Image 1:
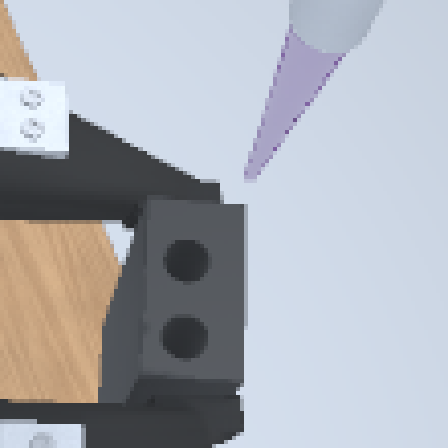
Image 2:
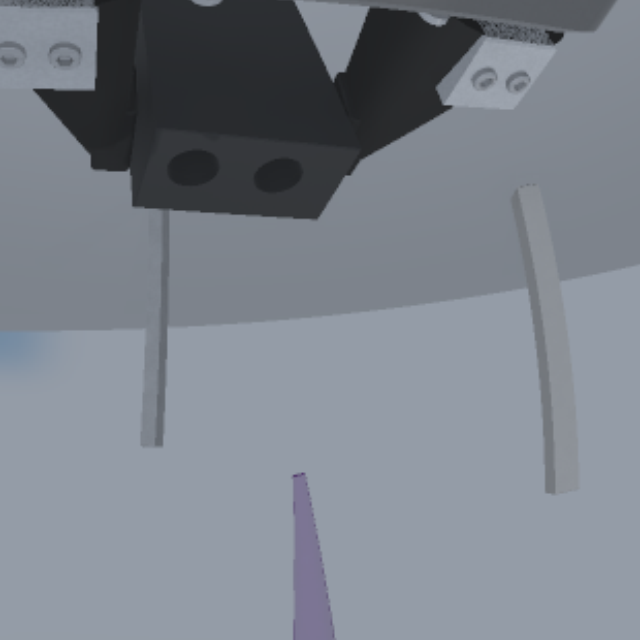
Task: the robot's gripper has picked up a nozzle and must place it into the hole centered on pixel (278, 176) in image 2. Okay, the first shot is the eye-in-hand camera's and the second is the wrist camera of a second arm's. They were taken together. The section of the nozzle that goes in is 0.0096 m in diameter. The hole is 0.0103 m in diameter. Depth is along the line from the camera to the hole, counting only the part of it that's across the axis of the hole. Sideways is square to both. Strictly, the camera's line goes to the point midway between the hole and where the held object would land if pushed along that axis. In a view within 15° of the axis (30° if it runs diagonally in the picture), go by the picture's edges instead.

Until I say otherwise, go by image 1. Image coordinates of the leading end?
(249, 177)
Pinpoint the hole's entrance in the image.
(187, 260)
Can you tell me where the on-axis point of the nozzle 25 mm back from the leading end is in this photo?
(282, 110)
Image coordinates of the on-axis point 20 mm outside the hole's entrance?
(203, 225)
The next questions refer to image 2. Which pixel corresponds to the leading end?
(298, 474)
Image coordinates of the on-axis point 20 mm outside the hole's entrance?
(300, 260)
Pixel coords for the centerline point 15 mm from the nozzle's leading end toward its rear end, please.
(309, 572)
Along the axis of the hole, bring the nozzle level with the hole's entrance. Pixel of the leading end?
(245, 177)
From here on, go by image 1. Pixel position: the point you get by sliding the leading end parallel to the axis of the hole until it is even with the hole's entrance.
(192, 289)
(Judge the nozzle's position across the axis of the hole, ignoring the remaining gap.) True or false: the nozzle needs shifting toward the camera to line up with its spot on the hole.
False
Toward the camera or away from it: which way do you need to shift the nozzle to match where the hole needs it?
Away
